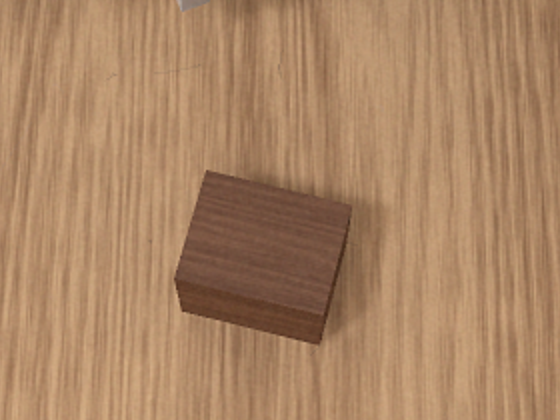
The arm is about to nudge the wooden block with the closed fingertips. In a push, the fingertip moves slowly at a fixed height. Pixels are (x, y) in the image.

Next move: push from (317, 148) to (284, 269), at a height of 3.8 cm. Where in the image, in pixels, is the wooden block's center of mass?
(264, 259)

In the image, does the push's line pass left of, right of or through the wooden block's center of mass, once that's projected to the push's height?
Right of it

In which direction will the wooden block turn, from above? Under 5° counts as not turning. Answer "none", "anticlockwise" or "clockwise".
clockwise
